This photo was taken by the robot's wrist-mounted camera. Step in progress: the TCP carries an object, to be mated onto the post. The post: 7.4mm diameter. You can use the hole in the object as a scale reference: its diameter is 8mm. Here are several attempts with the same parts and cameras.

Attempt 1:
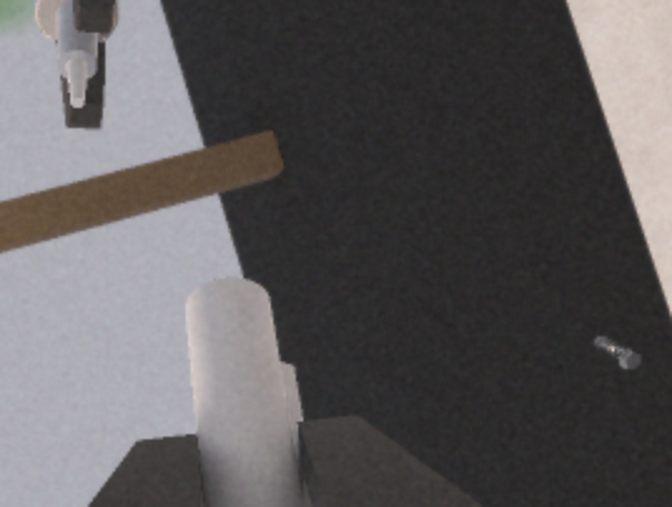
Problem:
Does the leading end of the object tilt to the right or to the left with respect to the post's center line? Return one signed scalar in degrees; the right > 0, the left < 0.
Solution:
0
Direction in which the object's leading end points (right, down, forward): [-0.12, -0.71, 0.70]

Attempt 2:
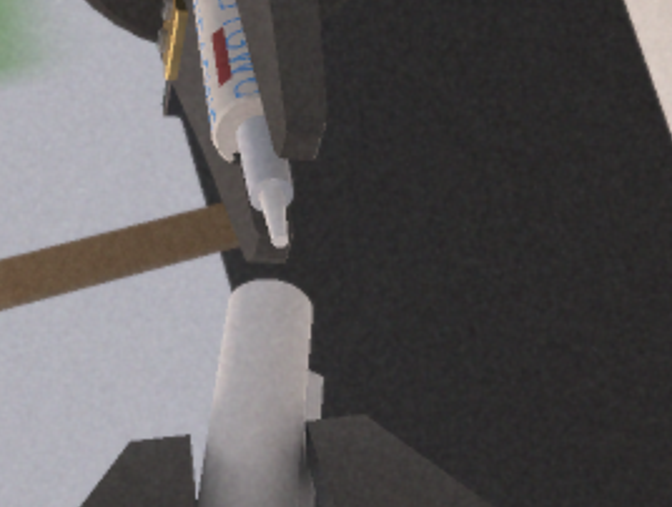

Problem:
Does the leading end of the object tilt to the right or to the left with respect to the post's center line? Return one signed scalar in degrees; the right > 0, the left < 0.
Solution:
+12
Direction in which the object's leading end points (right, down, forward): [0.09, -0.68, 0.73]

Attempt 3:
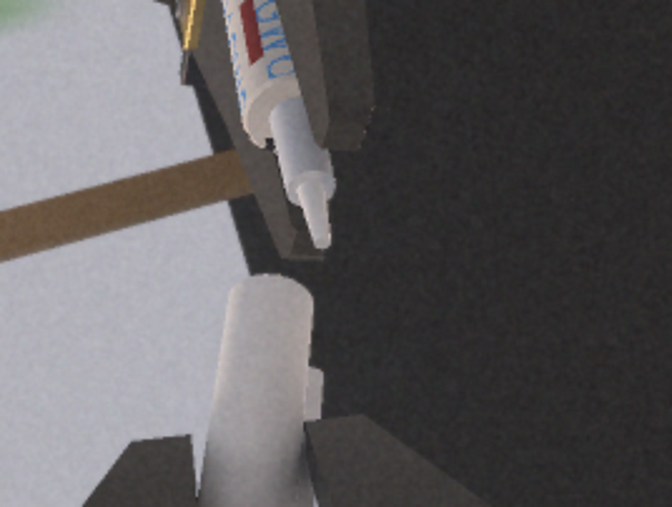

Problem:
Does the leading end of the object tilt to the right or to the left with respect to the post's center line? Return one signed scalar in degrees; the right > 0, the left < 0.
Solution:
+13
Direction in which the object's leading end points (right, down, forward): [0.10, -0.73, 0.67]

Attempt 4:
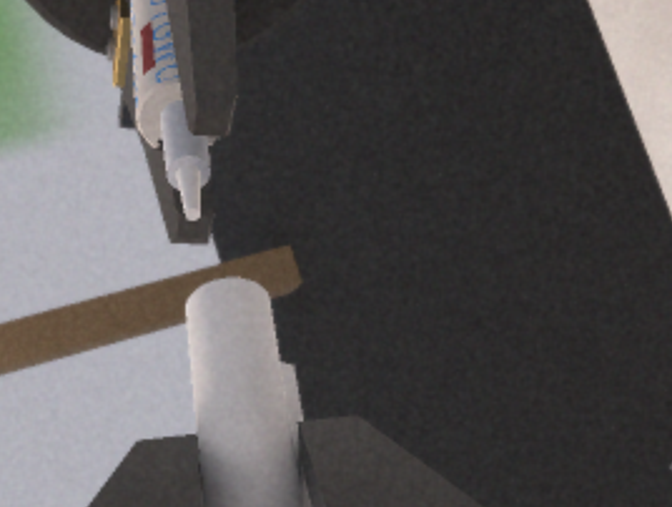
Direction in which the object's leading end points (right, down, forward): [-0.12, -0.71, 0.70]

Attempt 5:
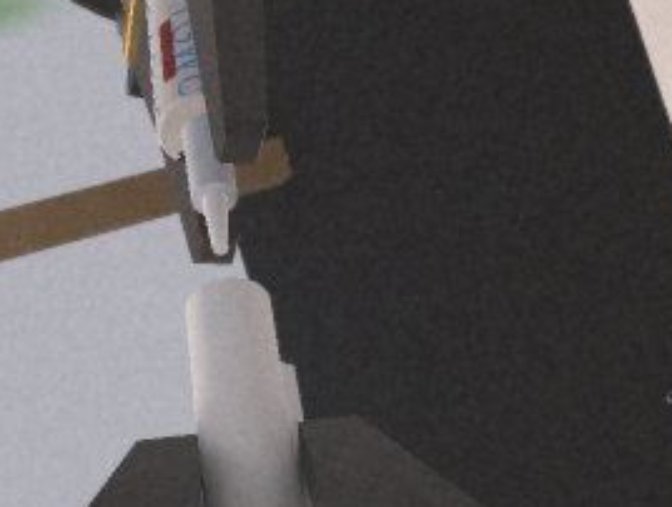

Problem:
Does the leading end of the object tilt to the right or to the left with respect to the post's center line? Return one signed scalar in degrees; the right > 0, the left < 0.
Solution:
0
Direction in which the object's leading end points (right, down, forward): [-0.12, -0.71, 0.70]

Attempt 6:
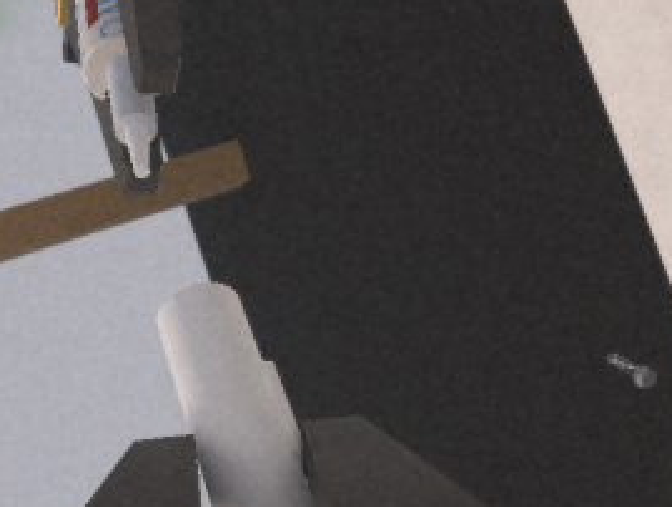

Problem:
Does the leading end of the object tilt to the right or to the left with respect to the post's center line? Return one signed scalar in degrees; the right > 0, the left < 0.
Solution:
-7
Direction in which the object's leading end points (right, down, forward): [-0.28, -0.67, 0.69]

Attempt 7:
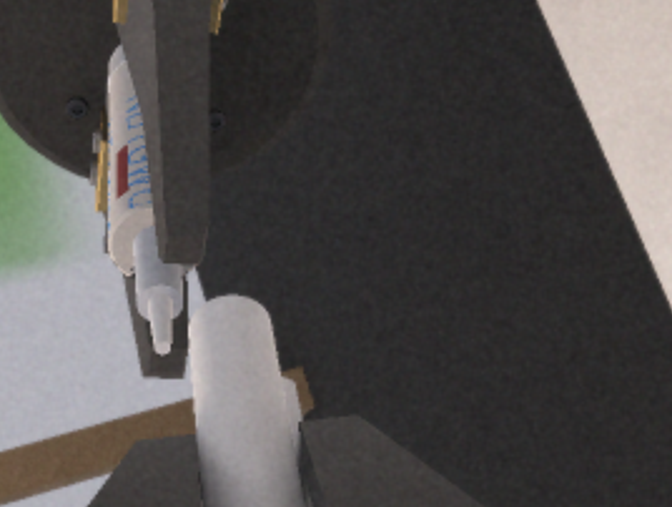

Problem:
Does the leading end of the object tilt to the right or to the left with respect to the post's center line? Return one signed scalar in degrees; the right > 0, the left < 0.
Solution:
0
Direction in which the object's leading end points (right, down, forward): [-0.11, -0.54, 0.83]

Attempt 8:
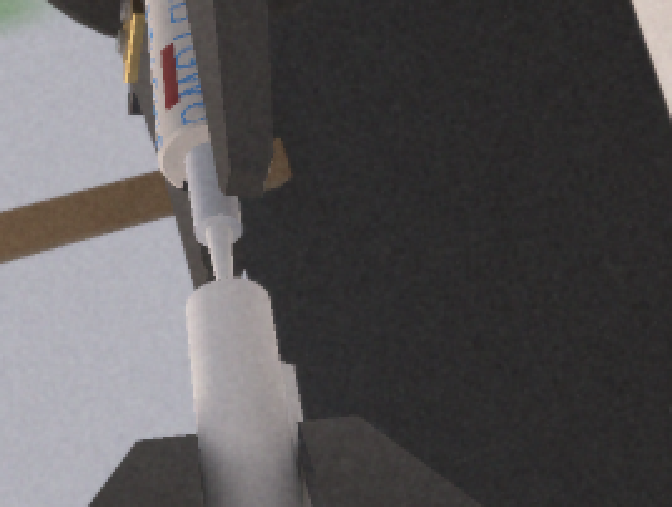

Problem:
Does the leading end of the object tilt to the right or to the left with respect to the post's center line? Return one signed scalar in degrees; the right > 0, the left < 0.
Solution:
0
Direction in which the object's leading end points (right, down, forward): [-0.12, -0.71, 0.70]
